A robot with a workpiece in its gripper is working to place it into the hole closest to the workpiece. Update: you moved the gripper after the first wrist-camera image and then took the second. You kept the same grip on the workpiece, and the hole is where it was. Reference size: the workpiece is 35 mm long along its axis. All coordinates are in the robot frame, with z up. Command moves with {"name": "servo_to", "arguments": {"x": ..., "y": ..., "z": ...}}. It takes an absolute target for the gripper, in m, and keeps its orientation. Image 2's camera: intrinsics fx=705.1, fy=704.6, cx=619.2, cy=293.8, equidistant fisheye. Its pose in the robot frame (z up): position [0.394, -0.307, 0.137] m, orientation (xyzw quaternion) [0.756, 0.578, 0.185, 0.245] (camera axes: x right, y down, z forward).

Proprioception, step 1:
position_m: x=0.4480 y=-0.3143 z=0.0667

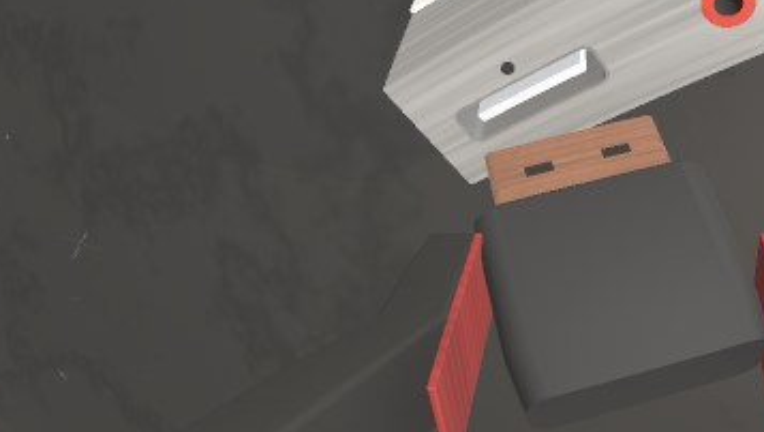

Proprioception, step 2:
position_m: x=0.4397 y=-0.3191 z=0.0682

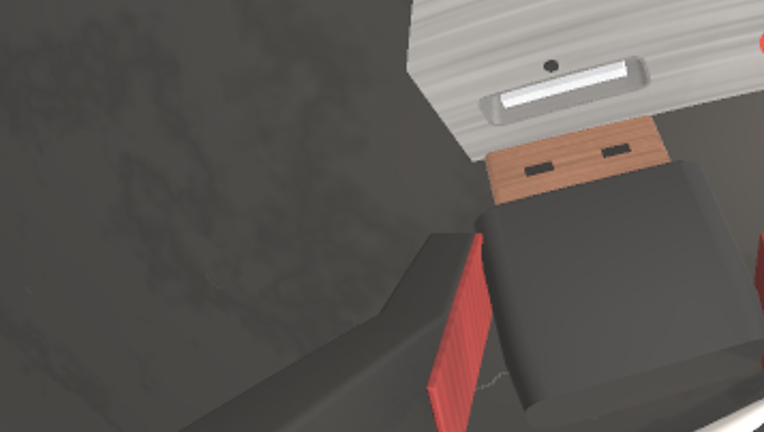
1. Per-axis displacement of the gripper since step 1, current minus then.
x=-0.0083 y=-0.0048 z=0.0015
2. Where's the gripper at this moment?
x=0.4397 y=-0.3191 z=0.0682
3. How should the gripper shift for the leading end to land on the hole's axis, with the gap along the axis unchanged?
{"name": "servo_to", "arguments": {"x": 0.4397, "y": -0.3191, "z": 0.0682}}
